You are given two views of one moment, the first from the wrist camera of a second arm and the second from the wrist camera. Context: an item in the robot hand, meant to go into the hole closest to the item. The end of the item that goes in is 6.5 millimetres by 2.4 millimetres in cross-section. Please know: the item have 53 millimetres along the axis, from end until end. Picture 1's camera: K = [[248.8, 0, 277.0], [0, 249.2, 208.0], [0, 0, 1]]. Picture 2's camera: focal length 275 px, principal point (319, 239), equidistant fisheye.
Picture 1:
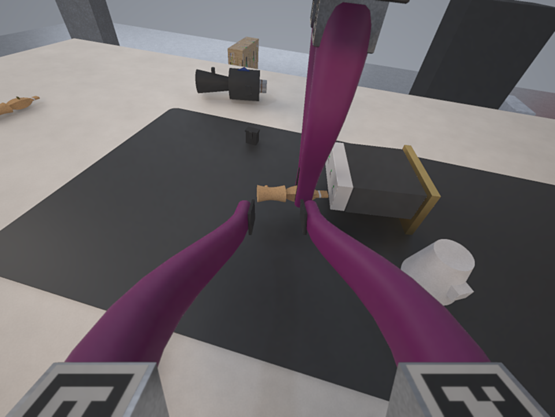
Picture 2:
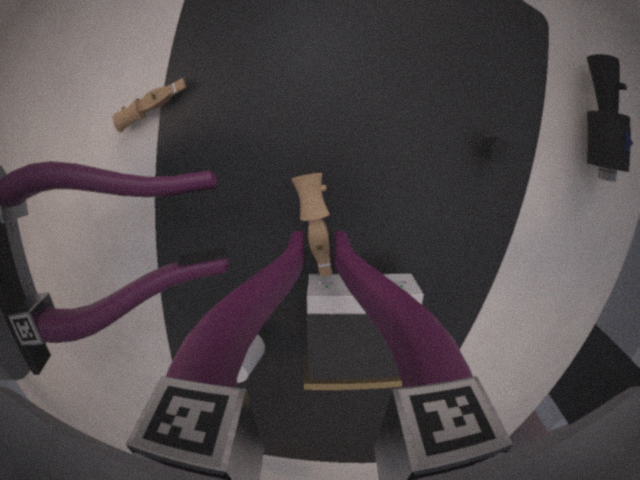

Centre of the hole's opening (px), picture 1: (332, 191)
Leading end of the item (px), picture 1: (327, 194)
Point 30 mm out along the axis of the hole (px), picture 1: (292, 186)
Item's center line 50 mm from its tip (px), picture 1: (261, 193)
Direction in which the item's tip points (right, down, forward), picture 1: [0.99, 0.00, 0.15]
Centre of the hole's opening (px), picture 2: (326, 282)
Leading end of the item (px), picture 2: (326, 274)
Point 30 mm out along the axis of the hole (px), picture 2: (327, 228)
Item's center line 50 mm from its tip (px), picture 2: (307, 182)
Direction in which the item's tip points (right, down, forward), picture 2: [0.18, 0.91, 0.37]
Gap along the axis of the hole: 0.003 m
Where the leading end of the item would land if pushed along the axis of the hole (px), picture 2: (326, 279)
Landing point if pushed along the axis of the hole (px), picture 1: (331, 194)
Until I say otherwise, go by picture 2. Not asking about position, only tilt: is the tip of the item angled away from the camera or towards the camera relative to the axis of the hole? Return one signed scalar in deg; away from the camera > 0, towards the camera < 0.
2
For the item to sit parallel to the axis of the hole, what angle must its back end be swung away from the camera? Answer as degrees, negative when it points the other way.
2
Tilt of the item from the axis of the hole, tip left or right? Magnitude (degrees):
Right, 10°
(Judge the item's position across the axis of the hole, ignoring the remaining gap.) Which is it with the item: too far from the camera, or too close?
Too far from the camera, 3 mm.
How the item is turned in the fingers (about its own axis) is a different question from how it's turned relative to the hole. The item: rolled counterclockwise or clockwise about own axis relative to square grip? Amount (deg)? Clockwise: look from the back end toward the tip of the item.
Can't tell exactly from this view: somewhere between 11° clockwise and 24° counterclockwise. I'd look again from closer, or from another side.
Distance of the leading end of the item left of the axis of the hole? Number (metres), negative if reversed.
0.000
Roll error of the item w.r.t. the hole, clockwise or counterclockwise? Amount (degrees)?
Unclear from this view: somewhere between 29° clockwise and 6° counterclockwise. I'd look again from closer, or from another side.
